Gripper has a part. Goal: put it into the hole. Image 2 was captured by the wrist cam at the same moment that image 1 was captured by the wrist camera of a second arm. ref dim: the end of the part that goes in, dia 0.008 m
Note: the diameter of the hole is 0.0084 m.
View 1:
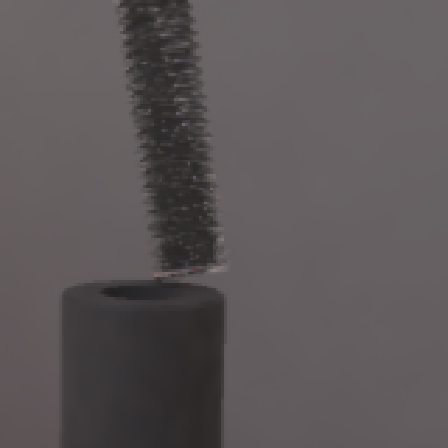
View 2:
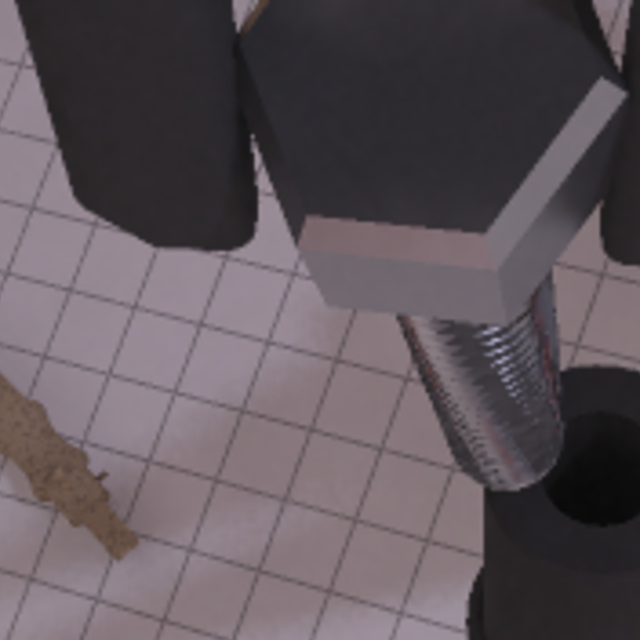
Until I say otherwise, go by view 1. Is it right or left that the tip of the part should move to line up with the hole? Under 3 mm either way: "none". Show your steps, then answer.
Tip at (191, 275), hole at (143, 292)
Gap along the axis ≈ 1.0 mm
Pushed straight in, it lands at (191, 285)
Its miss has a component of 48.0 px right
Scale that way ≈ 10.25 px/mm
Offset = 48.0 / 10.25 = 4.7 mm
=> Left

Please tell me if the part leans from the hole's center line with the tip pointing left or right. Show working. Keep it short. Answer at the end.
Tip at (191, 275)
20 mm back along its center line: (163, 75)
If it were straight, that would be at (195, 70)
The difference has a component of 31.9 px left
At about 10.23 px/mm, that's 31.9 / 10.23 = 3.1 mm
Its rear end leans asin(3.1 / 20) = 9° that way, so its tip points right
=> Right

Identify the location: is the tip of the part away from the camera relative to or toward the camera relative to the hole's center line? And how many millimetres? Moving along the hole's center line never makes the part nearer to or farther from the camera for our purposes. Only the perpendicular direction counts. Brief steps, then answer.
View 1: tip at (191, 275), hole at (143, 292)
View 2: tip at (507, 433), hole at (601, 468)
Let g be the gap along the axis, d the offset away from view 1's camera, and s the offset to the right in view 1
s ≈ 4.7 mm
In view 1 it looks 1.7 mm out along the axis: 0.99 g + 0.16 d = 1.7
In view 2 it looks -6.6 mm across the axis (right is positive): -0.79 d - 0.62 s = -6.6
Solving: g = 1.0 mm, d = 4.7 mm
=> Away, 4.7 mm

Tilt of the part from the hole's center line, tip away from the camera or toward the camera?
Toward
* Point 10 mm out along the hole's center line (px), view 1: (144, 188)
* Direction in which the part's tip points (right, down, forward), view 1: [0.14, 0.99, 0.00]
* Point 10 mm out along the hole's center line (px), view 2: (617, 382)
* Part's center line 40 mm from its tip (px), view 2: (418, 64)
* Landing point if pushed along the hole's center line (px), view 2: (507, 441)
